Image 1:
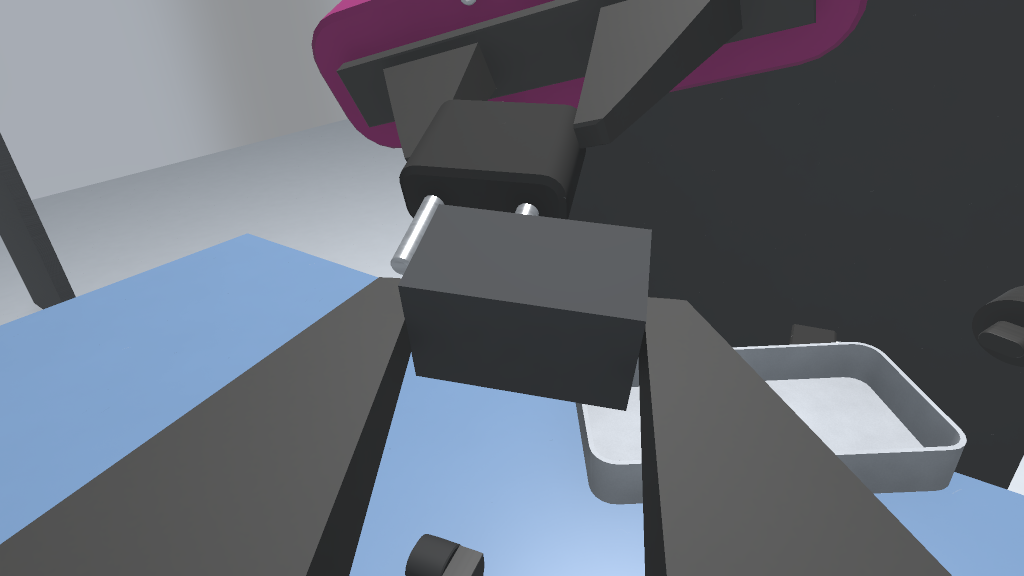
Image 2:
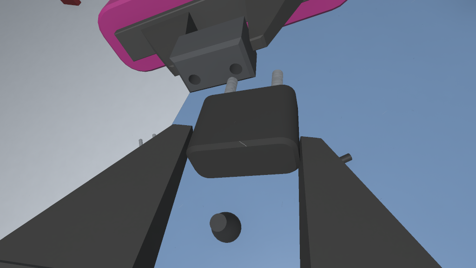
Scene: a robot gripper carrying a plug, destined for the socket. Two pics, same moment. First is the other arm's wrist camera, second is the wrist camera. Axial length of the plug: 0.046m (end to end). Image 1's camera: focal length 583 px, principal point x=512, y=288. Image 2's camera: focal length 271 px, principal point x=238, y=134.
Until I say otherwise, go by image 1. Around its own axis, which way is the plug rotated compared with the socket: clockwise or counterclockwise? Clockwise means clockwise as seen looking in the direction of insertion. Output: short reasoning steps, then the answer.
Across its tip, its midline runs from x=390, y=267 to x=516, y=281
Matched to the socket, that would run from x=389, y=264 to x=516, y=284
So it's rolled about 4° clockwise
Final answer: Clockwise
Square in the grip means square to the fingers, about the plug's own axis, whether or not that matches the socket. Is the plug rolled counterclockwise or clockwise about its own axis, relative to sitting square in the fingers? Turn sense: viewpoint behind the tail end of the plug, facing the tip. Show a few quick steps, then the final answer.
Across its tip, its midline runs from x=390, y=267 to x=516, y=281
Square in the fingers, that would run from x=396, y=279 to x=512, y=268
So it's rolled about 16° counterclockwise
Final answer: Counterclockwise
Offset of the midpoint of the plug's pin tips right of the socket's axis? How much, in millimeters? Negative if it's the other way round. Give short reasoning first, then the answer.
Tip at x=451, y=274, socket at x=542, y=268
Gap along the axis ≈ 1.2 mm
Pushed straight in, it lands at x=449, y=278
Its miss has a component of 84.2 px left
Scale that way ≈ 5.99 px/mm
Offset = 84.2 / 5.99 = 14.1 mm
Final answer: -14.1
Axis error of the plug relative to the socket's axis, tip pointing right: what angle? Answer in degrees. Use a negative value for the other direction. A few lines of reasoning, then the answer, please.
Tip at x=451, y=274
30 mm back along its center line: x=495, y=171
If it were straight, that would be at x=491, y=179
The difference has a component of 2.0 px right
At about 4.81 px/mm, that's 2.0 / 4.81 = 0.4 mm
Its tail end leans asin(0.4 / 30) = 1° that way, so its tip points left
Final answer: -1
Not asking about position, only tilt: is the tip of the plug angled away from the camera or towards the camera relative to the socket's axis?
Away
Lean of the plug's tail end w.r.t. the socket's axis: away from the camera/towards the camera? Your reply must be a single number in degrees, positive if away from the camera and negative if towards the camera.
-4
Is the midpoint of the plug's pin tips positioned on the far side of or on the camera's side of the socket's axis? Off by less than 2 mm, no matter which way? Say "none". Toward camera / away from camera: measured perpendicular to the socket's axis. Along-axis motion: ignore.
Far side
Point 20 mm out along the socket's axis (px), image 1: x=560, y=197
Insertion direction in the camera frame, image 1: [-0.21, 0.68, -0.70]
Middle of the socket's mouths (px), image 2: x=214, y=74
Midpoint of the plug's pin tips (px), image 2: x=254, y=77
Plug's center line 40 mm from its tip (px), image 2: x=243, y=148
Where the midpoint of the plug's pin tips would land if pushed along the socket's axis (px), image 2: x=254, y=75
